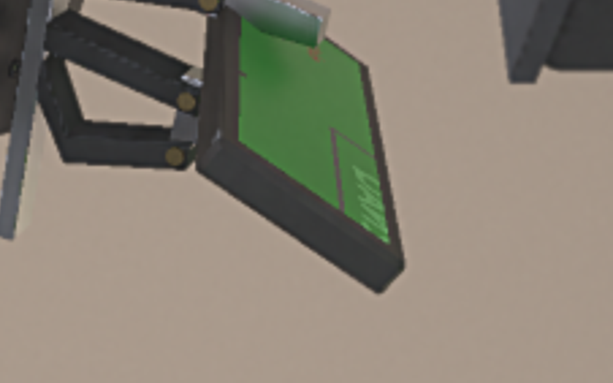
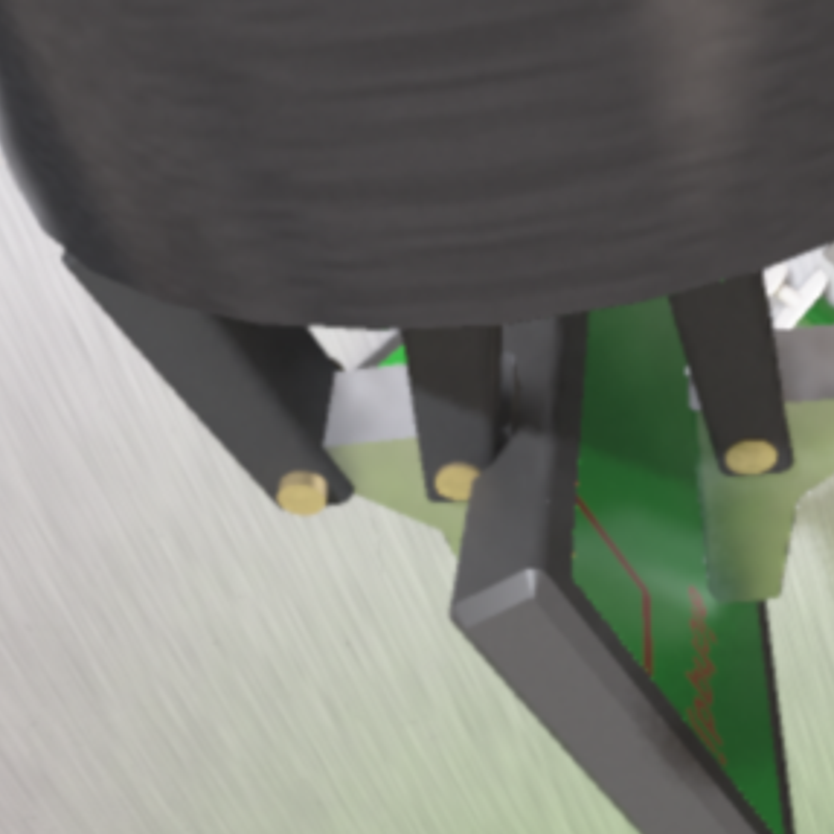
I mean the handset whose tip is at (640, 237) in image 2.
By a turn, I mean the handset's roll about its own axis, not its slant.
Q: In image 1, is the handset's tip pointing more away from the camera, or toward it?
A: toward
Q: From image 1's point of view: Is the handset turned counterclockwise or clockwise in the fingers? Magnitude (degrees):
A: 24.4° clockwise
